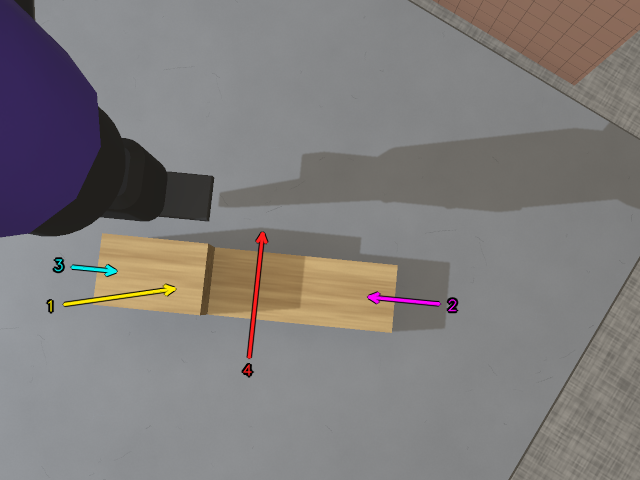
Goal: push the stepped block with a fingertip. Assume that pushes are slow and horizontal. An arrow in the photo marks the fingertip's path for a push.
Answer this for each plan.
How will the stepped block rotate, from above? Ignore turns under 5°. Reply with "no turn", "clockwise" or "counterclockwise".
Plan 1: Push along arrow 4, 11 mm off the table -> counterclockwise
